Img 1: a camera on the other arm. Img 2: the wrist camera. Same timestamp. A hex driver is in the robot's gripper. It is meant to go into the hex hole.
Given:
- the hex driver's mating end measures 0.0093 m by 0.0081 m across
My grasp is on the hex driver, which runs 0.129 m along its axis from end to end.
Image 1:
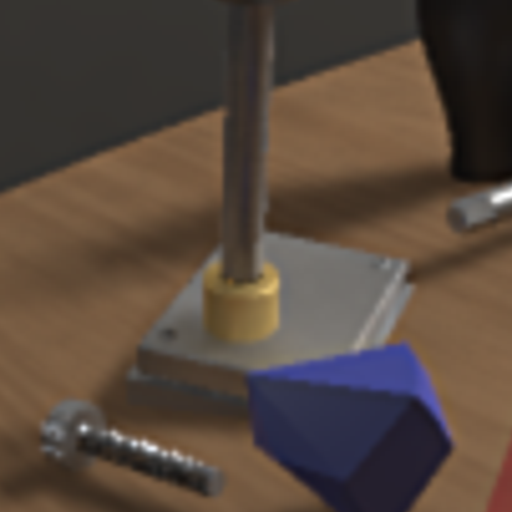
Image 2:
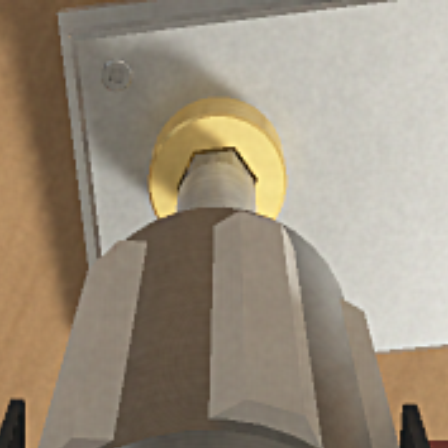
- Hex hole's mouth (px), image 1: (241, 275)
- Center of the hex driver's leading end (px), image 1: (241, 274)
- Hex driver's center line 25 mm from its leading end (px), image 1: (244, 173)
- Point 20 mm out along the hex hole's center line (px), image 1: (243, 194)
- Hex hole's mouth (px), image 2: (217, 184)
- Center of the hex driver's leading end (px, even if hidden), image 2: (216, 184)
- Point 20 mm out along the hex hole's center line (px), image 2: (216, 220)
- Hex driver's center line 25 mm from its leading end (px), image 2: (215, 231)
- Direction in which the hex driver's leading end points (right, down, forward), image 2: [0.09, -0.42, 0.90]
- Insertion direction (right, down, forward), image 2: [0.09, -0.42, 0.90]
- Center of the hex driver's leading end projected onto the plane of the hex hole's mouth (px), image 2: (216, 184)
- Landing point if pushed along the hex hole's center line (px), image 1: (241, 275)

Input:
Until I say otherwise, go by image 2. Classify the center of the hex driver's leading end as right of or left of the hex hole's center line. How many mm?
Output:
0.0 mm
